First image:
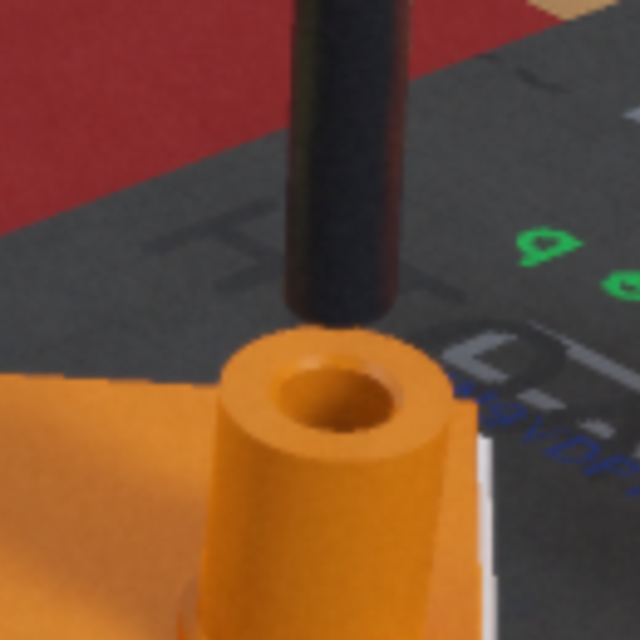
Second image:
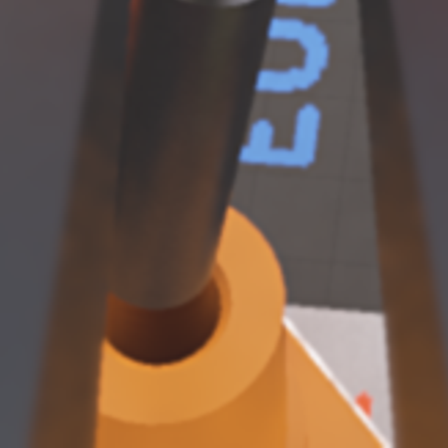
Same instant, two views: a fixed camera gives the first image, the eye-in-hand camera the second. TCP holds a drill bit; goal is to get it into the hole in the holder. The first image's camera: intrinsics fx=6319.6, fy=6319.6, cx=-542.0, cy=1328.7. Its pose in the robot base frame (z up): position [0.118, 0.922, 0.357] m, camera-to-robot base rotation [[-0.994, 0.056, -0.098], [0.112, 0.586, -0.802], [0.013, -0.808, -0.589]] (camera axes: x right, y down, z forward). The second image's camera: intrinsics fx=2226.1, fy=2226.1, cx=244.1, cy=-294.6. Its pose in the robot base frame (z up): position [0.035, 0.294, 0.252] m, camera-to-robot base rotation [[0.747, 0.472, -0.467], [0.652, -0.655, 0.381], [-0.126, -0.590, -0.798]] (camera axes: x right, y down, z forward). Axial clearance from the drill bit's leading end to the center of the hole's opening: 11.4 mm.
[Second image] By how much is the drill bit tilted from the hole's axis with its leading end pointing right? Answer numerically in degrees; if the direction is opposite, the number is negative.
-9
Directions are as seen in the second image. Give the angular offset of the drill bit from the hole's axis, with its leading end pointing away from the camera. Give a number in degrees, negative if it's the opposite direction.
-1
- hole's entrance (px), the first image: [336, 393]
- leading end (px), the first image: [340, 300]
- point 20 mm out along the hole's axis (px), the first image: [354, 234]
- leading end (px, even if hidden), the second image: [152, 257]
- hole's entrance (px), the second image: [158, 302]
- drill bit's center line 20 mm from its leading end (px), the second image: [173, 145]
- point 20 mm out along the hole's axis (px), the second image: [147, 204]
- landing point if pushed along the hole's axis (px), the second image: [159, 310]
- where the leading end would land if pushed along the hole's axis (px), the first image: [329, 390]
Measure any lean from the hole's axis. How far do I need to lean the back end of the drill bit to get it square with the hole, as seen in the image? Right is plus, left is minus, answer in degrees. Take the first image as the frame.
3°
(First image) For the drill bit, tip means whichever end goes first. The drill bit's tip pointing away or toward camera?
away
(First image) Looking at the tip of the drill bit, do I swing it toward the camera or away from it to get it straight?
Toward
